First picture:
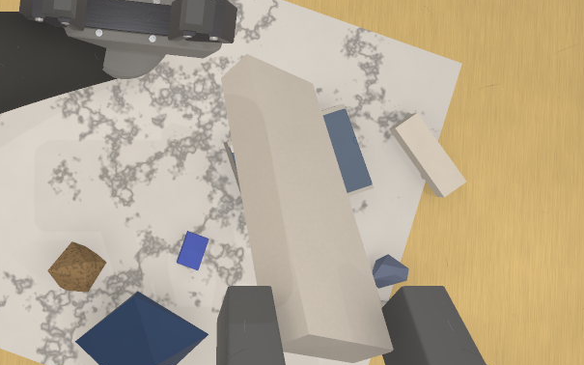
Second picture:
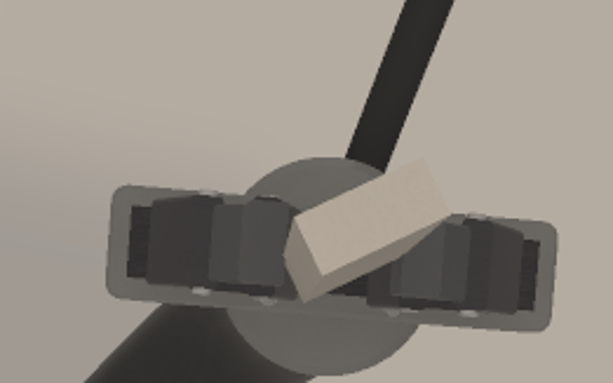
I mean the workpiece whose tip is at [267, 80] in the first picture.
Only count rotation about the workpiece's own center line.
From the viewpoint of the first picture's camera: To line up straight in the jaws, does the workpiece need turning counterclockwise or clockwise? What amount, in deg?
30 deg counterclockwise
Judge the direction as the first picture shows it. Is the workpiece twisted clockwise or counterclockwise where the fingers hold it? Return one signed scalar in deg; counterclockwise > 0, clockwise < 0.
-30
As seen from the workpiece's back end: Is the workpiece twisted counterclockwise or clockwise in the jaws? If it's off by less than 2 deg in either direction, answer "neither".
clockwise
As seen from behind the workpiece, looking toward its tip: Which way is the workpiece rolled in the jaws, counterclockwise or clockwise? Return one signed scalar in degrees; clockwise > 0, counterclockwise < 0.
+30
